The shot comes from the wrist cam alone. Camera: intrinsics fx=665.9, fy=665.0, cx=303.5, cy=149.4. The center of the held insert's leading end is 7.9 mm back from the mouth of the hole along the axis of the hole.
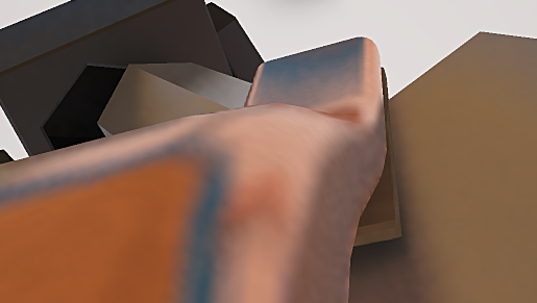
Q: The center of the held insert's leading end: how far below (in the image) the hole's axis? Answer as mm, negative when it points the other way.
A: -3.9

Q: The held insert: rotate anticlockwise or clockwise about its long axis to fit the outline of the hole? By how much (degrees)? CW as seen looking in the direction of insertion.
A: clockwise, 6°

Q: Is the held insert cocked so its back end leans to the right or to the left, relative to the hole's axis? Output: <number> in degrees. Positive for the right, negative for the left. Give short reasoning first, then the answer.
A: Tip at (160, 117)
50 mm back along its center line: (265, 179)
If it were straight, that would be at (257, 188)
The difference has a component of 8.3 px to the right
At about 5.59 px/mm, that's 8.3 / 5.59 = 1.5 mm
Its back end leans asin(1.5 / 50) = 2° that way, so its tip points to the left
Final answer: 2

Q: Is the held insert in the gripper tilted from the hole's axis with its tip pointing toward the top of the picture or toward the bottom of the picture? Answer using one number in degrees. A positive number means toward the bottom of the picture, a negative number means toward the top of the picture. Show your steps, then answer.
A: Tip at (160, 117)
50 mm back along its center line: (265, 179)
If it were straight, that would be at (257, 188)
The difference has a component of 7.6 px toward the top of the picture
At about 5.7 px/mm, that's 7.6 / 5.7 = 1.3 mm
Its back end leans asin(1.3 / 50) = 1° that way, so its tip points toward the bottom of the picture
Final answer: 1
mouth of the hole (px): (119, 130)
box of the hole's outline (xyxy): [47, 66, 183, 189]
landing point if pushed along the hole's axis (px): (149, 110)
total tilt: 2°
